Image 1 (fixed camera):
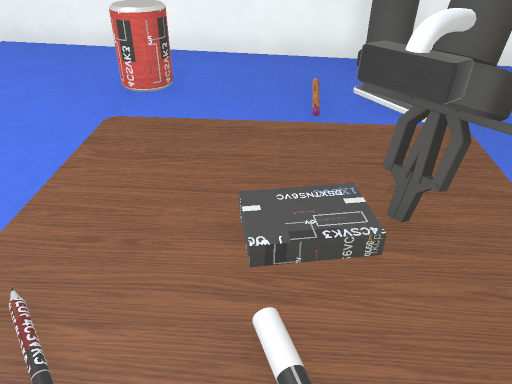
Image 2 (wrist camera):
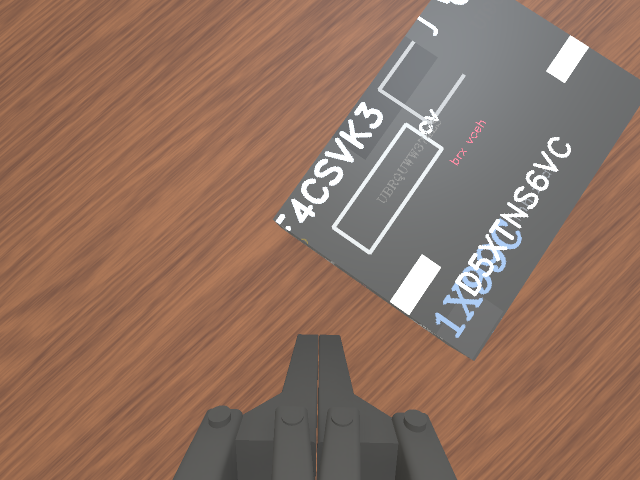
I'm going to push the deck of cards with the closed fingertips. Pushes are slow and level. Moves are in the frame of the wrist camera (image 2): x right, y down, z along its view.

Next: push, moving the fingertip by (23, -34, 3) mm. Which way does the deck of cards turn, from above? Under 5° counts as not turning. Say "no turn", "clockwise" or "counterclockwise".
no turn

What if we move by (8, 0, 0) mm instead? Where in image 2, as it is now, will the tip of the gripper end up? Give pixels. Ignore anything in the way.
(344, 353)
